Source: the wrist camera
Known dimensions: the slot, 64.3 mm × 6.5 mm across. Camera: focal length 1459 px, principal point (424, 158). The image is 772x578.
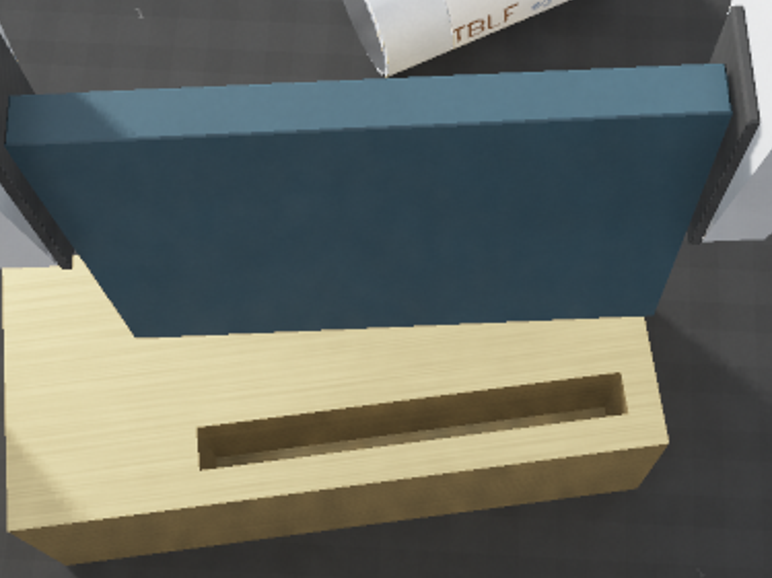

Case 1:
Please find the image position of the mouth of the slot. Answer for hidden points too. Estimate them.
(412, 420)
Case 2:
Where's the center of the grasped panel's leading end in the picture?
(393, 308)
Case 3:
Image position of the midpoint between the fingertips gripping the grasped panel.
(379, 206)
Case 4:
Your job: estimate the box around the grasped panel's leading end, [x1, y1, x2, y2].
[136, 278, 653, 339]
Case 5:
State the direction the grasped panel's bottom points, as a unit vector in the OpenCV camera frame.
[0.02, 0.41, 0.91]
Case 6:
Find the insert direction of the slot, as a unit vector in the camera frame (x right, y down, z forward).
[0.00, 0.39, 0.92]
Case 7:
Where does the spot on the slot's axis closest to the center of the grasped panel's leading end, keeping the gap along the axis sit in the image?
(408, 335)
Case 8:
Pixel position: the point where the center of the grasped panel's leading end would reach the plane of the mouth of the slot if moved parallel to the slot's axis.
(400, 398)
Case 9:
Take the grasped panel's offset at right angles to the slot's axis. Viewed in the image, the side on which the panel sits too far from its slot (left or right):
Left
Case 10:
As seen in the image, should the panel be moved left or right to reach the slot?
Right
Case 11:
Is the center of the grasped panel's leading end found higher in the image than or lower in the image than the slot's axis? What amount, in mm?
3.4 mm higher
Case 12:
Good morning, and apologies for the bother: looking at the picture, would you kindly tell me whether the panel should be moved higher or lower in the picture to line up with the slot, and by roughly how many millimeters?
Lower, by 3.4 mm
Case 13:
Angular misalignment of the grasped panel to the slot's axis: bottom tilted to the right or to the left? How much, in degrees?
1° right
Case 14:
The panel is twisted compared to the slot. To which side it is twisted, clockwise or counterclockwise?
Clockwise
